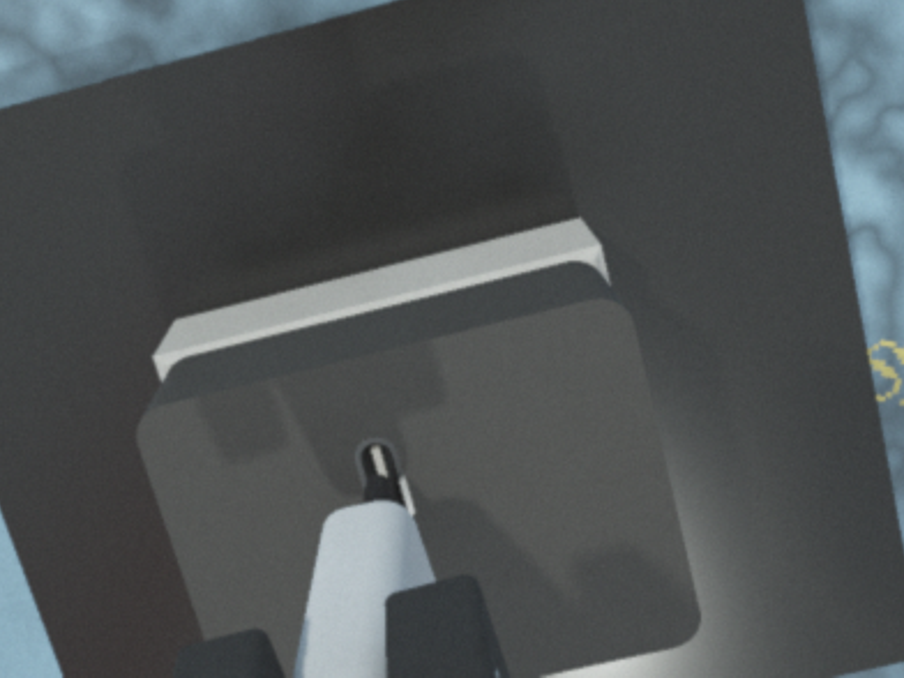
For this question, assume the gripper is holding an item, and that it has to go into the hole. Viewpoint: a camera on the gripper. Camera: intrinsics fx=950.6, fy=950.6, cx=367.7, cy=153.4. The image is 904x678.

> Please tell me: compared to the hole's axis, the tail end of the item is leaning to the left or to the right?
Left
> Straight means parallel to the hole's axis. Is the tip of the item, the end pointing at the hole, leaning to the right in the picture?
Yes
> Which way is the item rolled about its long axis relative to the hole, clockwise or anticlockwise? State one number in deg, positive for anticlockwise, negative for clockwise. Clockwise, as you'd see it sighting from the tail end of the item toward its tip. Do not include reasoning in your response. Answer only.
2
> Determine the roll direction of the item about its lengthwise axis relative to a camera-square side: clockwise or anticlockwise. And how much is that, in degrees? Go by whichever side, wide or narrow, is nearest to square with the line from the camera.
Anticlockwise, 22 degrees
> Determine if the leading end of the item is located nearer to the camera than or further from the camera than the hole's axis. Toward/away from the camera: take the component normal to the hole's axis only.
Further
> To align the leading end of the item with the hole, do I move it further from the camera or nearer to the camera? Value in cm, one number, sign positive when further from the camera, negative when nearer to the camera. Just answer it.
-0.1
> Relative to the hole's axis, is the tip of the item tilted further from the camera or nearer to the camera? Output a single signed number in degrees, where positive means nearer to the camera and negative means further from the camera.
6
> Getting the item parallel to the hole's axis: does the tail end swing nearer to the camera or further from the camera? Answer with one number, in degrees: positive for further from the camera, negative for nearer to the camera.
-6
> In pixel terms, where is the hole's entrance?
(384, 484)
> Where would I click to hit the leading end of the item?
(387, 509)
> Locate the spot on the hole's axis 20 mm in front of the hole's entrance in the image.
(382, 625)
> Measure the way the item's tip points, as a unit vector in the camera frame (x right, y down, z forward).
[0.09, -0.29, 0.95]
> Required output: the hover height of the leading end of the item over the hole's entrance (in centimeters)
0.2 cm
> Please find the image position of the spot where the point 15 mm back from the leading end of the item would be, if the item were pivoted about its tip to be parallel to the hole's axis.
(387, 615)
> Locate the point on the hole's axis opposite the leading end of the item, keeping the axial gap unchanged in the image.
(384, 496)
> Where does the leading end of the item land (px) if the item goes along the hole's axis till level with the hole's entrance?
(388, 496)
